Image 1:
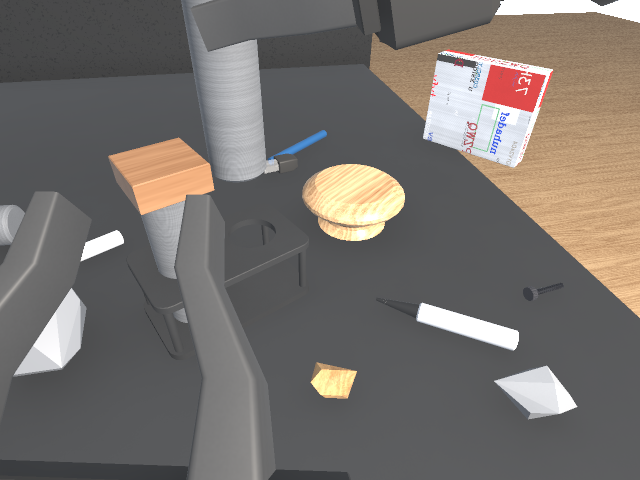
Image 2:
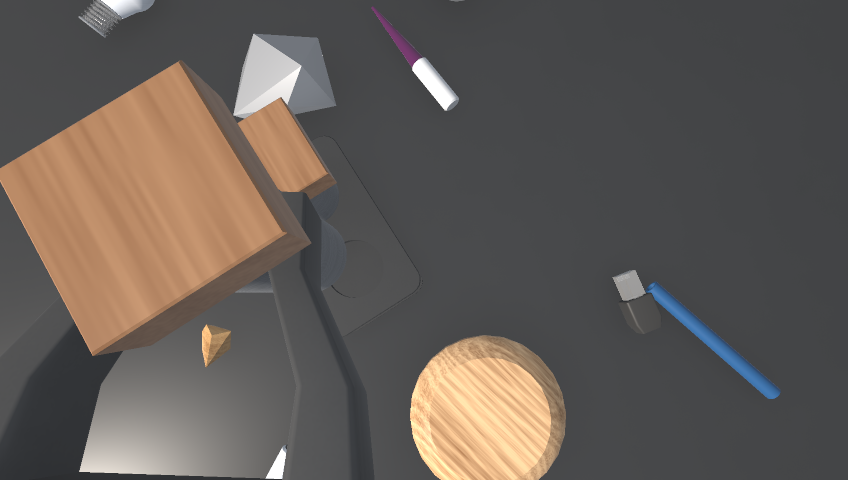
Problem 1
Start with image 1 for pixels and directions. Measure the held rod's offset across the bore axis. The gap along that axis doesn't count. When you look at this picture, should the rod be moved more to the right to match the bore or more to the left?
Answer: right
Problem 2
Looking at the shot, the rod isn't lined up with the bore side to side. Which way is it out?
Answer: Left
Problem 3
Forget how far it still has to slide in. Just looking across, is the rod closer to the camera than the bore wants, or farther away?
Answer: closer
